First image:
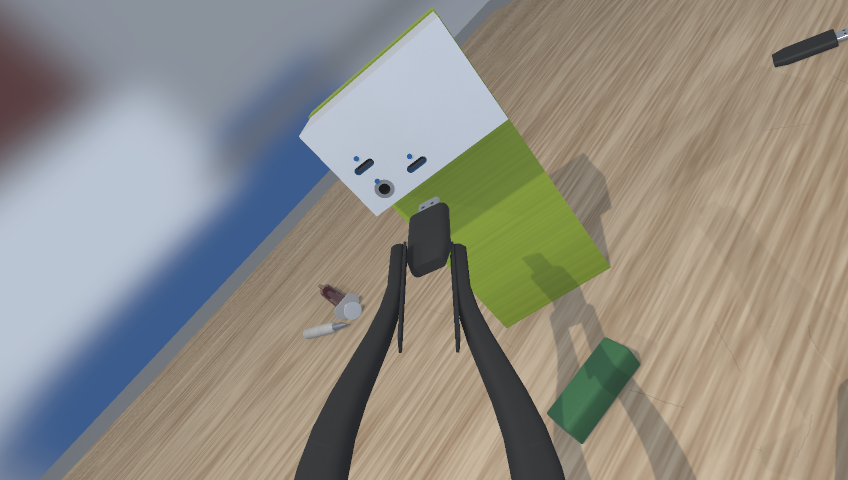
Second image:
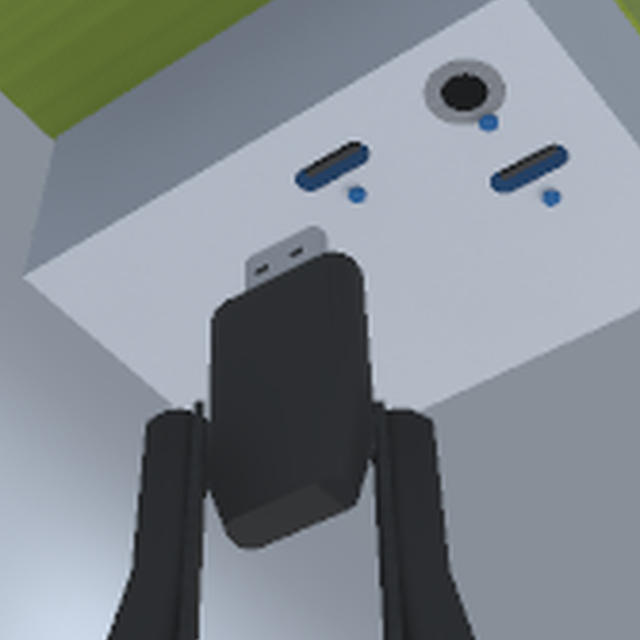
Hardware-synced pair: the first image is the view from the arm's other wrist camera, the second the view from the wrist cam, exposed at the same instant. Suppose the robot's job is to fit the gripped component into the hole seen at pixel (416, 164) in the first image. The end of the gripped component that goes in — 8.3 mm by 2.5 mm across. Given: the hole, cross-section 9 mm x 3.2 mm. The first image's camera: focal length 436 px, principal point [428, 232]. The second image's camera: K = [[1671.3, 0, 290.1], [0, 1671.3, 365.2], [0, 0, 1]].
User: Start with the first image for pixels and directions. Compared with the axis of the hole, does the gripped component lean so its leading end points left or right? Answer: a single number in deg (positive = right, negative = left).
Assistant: 4

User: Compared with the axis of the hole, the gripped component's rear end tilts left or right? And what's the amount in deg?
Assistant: left, 4 degrees

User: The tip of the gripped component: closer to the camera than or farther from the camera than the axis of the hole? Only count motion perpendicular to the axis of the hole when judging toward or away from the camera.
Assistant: farther

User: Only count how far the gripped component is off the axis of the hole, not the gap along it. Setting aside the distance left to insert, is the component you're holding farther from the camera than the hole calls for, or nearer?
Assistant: Farther

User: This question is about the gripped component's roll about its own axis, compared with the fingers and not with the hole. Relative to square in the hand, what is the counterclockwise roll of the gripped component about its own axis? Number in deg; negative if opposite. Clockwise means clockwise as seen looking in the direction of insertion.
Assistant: 31

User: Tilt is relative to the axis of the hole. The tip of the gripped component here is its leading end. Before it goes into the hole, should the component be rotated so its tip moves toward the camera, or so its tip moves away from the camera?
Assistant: It should be rotated so its tip moves away from the camera.

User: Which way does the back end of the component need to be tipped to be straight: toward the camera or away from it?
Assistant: The back end needs to be tipped toward the camera.

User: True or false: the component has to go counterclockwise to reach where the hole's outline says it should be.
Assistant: True.

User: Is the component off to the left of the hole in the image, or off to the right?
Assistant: It's off to the right.

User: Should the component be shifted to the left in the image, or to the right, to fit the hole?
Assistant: It should be shifted to the left.
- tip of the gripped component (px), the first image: [429, 202]
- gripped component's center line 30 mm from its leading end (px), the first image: [428, 257]
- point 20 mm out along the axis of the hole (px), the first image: [418, 186]
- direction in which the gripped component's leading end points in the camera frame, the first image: [0.01, -0.60, 0.80]
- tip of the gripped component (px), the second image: [285, 249]
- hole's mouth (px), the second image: [332, 166]
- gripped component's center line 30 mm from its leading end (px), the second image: [290, 474]
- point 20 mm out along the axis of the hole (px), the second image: [325, 301]
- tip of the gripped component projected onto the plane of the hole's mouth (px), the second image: [296, 115]
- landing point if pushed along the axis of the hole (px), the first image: [426, 179]

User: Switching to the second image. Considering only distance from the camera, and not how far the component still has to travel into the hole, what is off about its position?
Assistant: It is too close to the camera

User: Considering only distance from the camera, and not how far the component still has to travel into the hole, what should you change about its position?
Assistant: Move it farther from the camera
